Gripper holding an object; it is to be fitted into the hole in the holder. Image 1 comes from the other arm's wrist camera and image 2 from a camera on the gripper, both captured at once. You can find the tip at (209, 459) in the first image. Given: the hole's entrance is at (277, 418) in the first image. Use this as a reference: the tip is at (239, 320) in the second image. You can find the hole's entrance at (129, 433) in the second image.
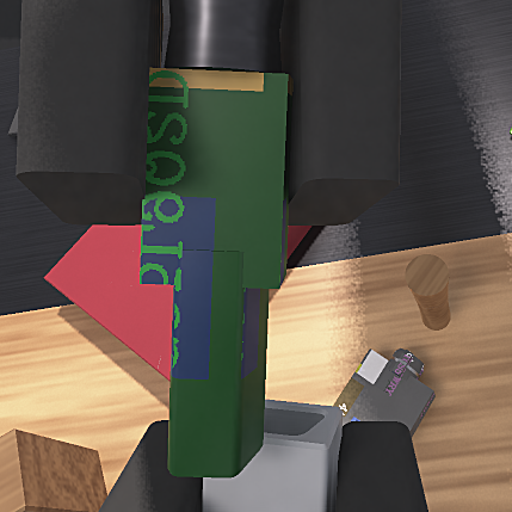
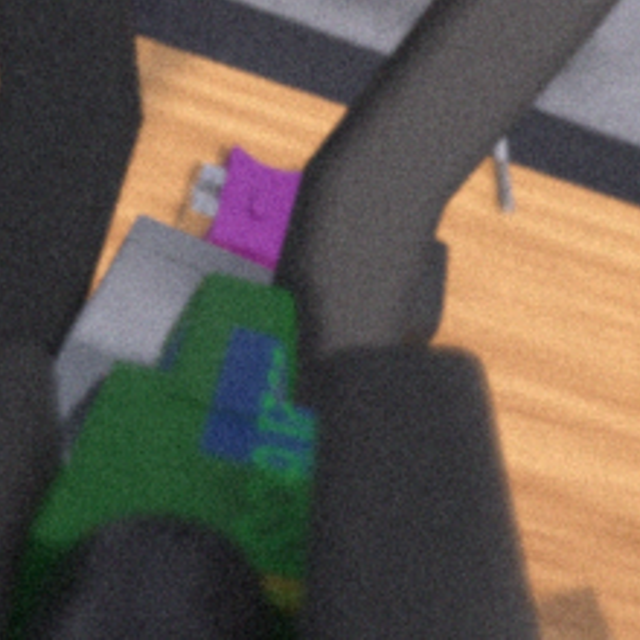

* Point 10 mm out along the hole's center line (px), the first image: (282, 321)
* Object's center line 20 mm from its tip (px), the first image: (218, 233)
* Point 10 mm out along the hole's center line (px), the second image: (96, 517)
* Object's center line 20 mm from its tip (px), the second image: (198, 469)
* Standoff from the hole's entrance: 0 mm
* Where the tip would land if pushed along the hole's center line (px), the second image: (240, 318)
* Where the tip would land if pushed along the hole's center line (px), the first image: (209, 462)

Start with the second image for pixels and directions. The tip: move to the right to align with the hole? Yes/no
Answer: No

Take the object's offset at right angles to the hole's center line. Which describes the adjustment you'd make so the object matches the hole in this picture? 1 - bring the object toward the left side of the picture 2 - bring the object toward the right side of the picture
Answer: 1

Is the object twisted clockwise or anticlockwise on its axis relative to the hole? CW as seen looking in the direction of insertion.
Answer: Anticlockwise

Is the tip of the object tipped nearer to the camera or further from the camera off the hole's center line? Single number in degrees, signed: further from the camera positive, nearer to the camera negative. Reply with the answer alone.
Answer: 1.7

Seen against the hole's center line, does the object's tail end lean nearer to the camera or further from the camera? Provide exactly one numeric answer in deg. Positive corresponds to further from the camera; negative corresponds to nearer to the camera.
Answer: -1.7

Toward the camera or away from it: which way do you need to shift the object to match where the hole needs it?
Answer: Away

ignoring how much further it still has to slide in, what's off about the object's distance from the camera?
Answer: it's too close

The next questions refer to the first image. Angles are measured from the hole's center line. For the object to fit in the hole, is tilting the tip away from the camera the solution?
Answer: No

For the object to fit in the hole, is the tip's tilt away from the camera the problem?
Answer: Yes
